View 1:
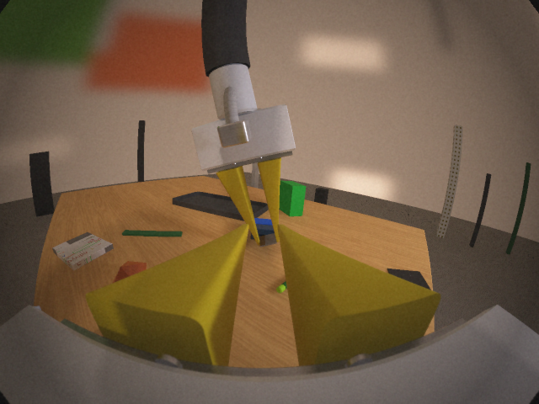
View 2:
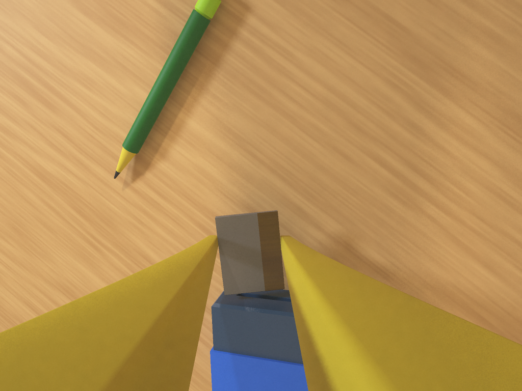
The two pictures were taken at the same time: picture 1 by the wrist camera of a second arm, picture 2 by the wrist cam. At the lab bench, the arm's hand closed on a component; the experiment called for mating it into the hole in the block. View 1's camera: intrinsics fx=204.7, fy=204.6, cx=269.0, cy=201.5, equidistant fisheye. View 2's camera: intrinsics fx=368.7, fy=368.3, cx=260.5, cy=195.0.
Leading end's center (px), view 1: (267, 235)
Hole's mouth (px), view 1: (264, 235)
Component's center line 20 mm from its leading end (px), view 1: (268, 240)
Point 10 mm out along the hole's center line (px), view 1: (264, 238)
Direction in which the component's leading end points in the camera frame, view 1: [-0.05, -0.26, 0.96]
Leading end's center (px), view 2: (254, 291)
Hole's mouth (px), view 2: (266, 297)
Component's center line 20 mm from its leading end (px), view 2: (249, 243)
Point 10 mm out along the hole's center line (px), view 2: (266, 274)
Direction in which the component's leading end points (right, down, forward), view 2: [0.10, 0.98, 0.19]
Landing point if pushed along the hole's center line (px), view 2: (254, 298)
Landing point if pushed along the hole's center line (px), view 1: (267, 234)
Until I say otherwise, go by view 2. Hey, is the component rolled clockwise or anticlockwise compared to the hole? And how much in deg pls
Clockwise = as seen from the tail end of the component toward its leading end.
17° anticlockwise
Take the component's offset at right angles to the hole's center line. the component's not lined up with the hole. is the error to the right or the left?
to the left
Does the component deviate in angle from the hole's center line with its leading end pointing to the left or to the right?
Right
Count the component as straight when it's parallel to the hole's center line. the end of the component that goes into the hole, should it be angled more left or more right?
left
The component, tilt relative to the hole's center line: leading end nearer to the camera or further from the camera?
Nearer
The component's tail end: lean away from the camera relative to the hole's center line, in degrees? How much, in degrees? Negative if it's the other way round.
2
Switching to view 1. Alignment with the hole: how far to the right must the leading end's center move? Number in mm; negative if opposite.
-4.2
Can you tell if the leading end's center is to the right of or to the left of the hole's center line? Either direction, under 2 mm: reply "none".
Right
